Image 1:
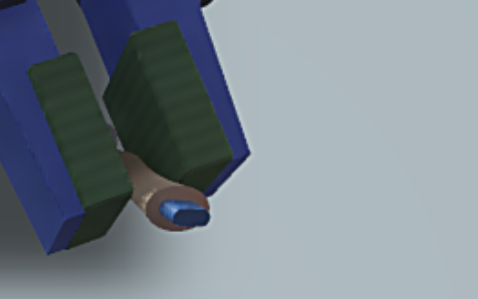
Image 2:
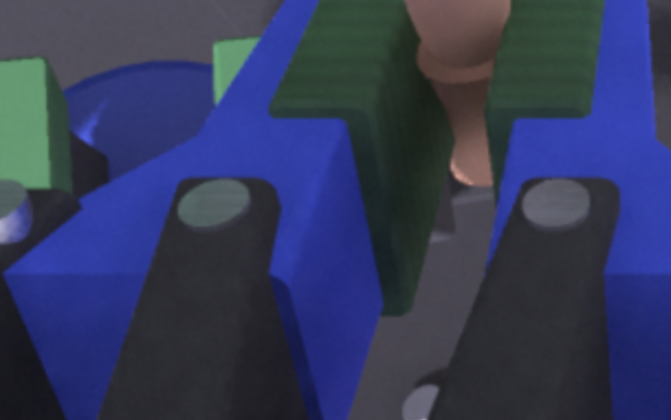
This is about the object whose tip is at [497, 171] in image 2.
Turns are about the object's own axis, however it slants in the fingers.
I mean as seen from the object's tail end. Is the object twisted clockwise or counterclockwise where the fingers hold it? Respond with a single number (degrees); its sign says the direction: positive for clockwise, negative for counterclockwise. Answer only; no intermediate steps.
-20
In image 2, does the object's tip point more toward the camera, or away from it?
Away
